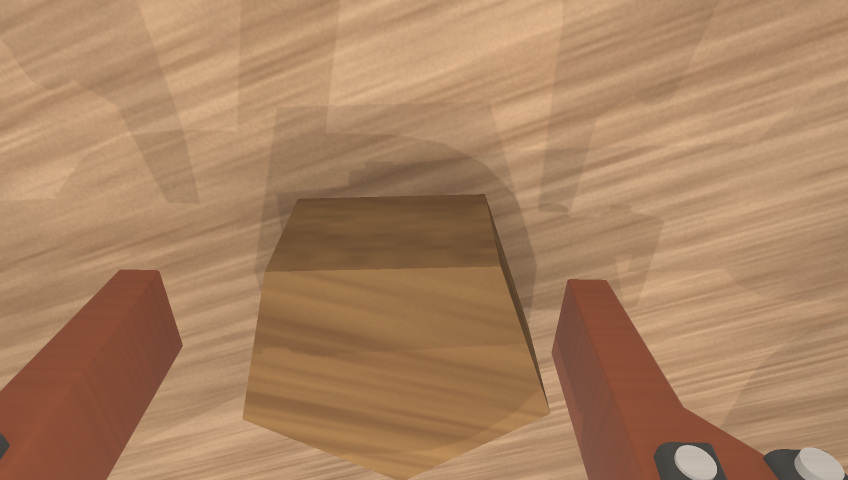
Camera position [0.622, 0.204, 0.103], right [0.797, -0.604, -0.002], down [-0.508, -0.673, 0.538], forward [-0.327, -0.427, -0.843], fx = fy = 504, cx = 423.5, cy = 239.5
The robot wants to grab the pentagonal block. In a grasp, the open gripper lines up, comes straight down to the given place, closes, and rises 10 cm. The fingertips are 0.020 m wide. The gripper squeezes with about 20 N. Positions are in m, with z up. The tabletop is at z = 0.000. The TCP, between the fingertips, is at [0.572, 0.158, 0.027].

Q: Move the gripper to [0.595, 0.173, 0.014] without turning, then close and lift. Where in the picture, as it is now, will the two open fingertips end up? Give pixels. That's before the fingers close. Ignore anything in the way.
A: [206, 163] and [607, 173]

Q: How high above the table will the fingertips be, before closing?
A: 0.014 m

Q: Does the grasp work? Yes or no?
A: No
